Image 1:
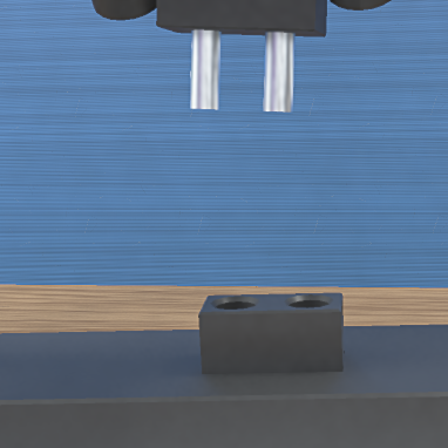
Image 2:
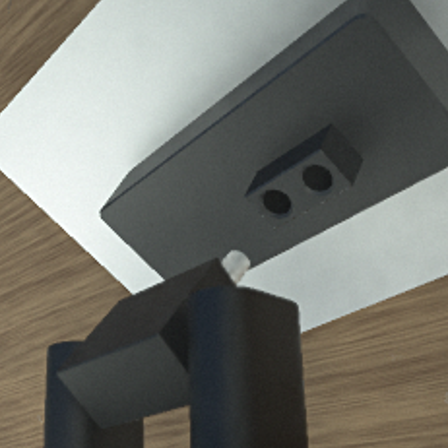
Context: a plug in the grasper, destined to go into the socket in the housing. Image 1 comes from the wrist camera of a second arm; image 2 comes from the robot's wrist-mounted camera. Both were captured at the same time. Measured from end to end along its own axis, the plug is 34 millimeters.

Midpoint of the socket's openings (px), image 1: (271, 302)
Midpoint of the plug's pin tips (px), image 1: (241, 110)
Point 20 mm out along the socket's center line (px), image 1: (266, 180)
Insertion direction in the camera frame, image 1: [0.03, 0.96, 0.28]
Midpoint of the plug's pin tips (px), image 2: (214, 271)
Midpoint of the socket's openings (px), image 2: (295, 192)
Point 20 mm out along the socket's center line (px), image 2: (267, 251)
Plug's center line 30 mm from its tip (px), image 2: (139, 369)
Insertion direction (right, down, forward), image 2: [0.37, -0.68, 0.63]
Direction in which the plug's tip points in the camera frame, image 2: [0.42, -0.56, 0.71]
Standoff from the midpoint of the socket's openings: 30.4 mm
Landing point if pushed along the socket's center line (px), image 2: (263, 180)
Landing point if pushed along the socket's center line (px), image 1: (250, 292)
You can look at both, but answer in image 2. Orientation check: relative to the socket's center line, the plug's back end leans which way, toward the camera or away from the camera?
Toward
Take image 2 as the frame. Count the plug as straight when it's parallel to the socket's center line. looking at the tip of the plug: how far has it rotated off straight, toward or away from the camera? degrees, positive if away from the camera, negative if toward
+7°
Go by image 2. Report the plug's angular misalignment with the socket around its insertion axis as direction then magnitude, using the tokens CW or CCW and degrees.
CW 6
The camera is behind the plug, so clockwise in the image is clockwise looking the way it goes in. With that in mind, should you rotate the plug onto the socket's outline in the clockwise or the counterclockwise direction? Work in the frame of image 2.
Rotate it in the counterclockwise direction.
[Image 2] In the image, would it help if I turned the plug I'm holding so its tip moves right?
No
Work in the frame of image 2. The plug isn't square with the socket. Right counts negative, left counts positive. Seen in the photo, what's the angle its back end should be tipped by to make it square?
-6°
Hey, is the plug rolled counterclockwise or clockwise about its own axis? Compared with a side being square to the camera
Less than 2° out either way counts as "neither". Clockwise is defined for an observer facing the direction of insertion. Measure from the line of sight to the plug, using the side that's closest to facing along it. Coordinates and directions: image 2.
Clockwise
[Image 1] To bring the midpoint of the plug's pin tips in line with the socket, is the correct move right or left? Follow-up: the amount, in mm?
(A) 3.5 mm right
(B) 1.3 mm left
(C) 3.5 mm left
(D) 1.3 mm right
A
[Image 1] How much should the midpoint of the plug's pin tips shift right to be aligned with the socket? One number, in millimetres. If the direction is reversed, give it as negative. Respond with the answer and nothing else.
3.5
